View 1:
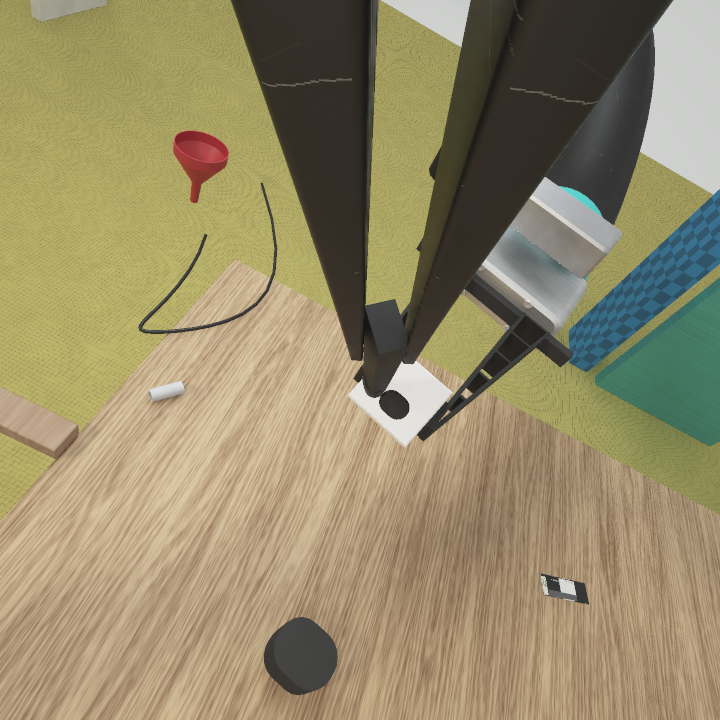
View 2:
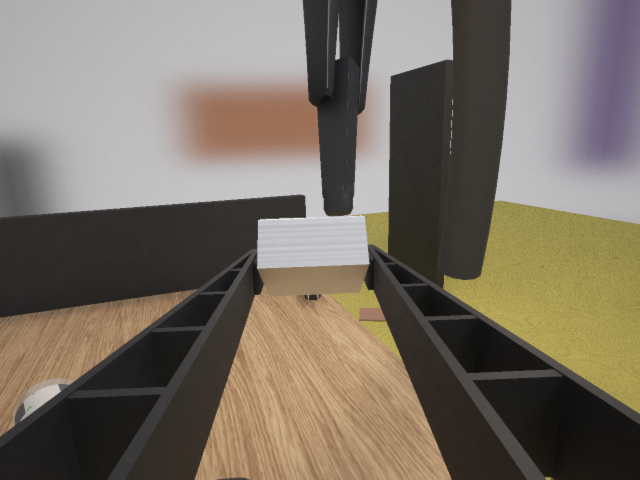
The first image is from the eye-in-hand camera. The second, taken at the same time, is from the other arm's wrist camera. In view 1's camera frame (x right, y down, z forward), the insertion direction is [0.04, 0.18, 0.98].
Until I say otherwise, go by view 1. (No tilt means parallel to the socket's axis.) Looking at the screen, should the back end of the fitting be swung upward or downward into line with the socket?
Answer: downward
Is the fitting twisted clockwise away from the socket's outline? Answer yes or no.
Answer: Yes
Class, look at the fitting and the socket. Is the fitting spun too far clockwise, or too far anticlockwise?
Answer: clockwise
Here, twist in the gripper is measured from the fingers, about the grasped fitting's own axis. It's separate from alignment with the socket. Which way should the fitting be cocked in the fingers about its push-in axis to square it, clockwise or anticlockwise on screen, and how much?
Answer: clockwise, 19°
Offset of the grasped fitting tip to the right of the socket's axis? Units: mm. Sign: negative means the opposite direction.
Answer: -8.7
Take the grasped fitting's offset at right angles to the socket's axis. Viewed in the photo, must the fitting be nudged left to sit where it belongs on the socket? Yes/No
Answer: No
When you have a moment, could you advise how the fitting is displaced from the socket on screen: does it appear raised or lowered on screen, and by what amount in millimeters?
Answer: Raised, 6.7 mm
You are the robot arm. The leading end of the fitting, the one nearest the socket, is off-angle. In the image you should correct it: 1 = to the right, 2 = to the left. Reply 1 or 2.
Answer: 1
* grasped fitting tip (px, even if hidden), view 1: (373, 385)
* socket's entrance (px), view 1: (394, 404)
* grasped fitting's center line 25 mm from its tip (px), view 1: (377, 365)
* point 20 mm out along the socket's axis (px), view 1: (395, 400)
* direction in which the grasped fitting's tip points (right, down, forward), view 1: [-0.04, 0.33, 0.94]
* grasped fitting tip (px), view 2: (338, 213)
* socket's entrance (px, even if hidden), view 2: (309, 242)
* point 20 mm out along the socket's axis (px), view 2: (307, 192)
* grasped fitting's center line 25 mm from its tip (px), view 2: (337, 150)
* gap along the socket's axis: 11.3 mm
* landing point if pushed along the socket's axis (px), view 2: (340, 242)
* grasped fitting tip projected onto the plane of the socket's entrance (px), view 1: (373, 388)
